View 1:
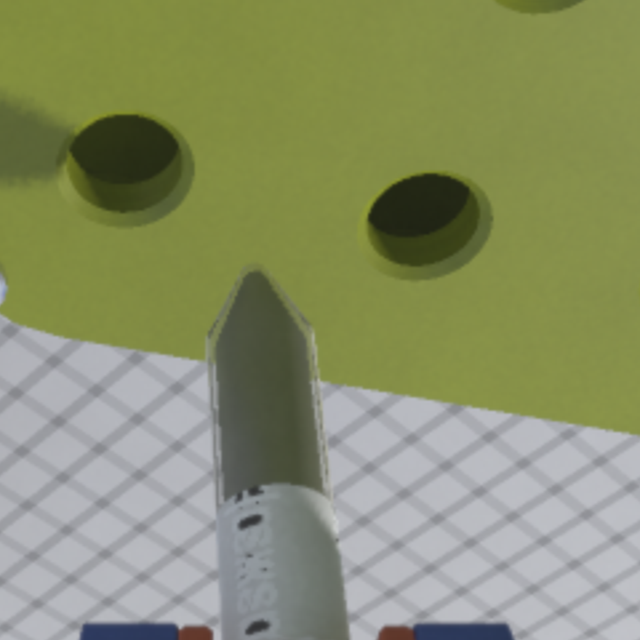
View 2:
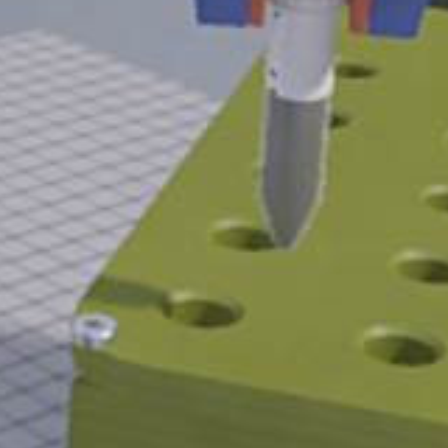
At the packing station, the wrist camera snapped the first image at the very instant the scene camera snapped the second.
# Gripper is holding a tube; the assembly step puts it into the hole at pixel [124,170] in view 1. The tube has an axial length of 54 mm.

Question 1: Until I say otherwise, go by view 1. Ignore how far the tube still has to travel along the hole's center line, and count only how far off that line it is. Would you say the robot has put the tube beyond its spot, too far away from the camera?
Yes
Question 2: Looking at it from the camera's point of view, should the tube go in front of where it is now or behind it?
front
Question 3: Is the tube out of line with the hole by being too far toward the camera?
No
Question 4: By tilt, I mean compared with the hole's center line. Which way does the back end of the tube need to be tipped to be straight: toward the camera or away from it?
The back end needs to be tipped toward the camera.
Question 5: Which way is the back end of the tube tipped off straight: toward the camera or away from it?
The back end is tipped away from the camera.
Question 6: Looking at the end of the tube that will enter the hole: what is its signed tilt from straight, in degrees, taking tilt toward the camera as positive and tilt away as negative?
8.4°
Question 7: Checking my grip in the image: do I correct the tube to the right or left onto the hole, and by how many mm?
Left, 10.8 mm
